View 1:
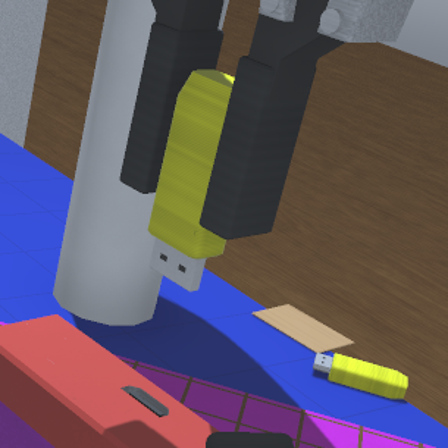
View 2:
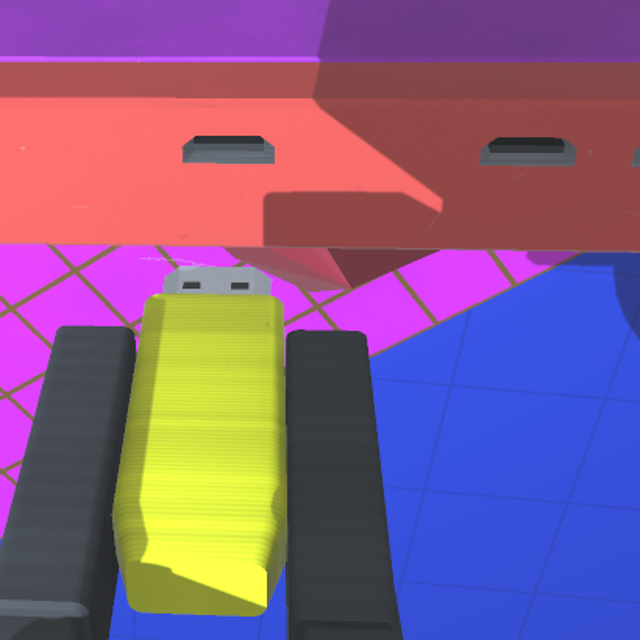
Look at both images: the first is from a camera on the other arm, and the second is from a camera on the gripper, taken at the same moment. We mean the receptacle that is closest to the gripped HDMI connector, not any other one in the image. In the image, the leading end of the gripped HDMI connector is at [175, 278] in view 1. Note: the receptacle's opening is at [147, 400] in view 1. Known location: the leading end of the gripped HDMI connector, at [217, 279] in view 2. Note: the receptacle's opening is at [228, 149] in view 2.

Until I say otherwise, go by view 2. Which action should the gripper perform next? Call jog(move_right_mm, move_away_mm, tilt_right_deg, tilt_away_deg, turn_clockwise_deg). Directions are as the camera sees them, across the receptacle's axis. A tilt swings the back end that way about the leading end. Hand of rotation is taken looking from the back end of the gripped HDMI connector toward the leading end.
jog(0.2, 0.0, 0, 0, 0)
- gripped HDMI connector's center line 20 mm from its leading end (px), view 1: [194, 199]
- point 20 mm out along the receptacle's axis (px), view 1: [164, 329]
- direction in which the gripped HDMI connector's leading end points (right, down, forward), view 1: [-0.15, 0.89, 0.42]
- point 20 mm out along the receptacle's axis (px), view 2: [223, 221]
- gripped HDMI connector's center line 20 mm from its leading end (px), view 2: [210, 384]
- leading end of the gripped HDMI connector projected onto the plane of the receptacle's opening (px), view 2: [227, 149]
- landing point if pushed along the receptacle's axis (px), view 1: [146, 399]

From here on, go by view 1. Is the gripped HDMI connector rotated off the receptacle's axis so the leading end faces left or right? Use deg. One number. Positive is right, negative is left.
-0.2
